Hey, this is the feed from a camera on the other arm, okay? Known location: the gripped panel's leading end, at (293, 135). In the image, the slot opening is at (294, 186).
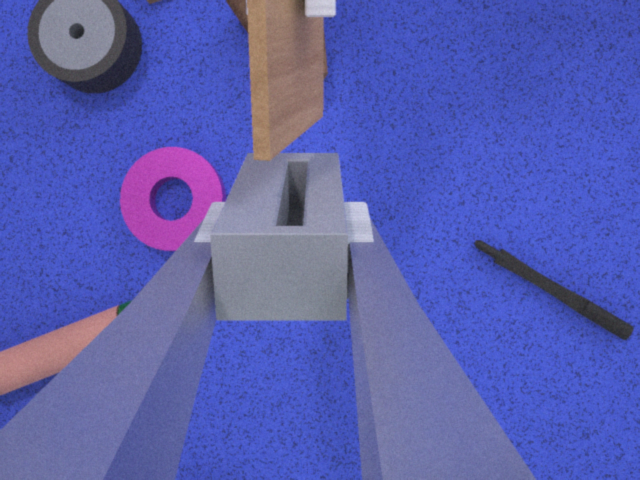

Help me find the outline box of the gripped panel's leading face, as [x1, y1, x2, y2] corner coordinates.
[253, 116, 323, 161]
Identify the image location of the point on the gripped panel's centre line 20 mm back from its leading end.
(292, 58)
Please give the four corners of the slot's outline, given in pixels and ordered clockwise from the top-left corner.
(288, 159), (307, 159), (303, 225), (275, 225)
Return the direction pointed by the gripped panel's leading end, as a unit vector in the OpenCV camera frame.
[0.00, 0.93, 0.38]
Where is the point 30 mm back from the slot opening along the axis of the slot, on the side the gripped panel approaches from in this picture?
(292, 70)
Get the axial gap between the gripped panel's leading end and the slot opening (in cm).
1.2
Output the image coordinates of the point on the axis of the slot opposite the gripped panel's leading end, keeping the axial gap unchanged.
(293, 142)
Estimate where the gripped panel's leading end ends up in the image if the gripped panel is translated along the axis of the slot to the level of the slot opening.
(294, 177)
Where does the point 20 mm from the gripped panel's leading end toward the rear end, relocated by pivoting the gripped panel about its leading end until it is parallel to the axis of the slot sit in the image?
(292, 58)
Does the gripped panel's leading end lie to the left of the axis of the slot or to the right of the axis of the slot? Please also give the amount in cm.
0.0 cm
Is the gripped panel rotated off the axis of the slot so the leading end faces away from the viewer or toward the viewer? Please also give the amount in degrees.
0°
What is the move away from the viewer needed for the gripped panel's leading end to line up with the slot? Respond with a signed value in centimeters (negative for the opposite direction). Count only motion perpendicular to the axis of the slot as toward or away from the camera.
-0.9
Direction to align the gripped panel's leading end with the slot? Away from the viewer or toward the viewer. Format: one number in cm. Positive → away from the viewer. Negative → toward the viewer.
-0.9
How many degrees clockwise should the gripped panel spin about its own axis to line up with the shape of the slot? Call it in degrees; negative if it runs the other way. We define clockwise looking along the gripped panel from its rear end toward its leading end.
-13
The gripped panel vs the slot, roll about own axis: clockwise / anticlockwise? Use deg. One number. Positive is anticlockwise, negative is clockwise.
-13
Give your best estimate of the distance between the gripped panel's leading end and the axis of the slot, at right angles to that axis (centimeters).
0.9
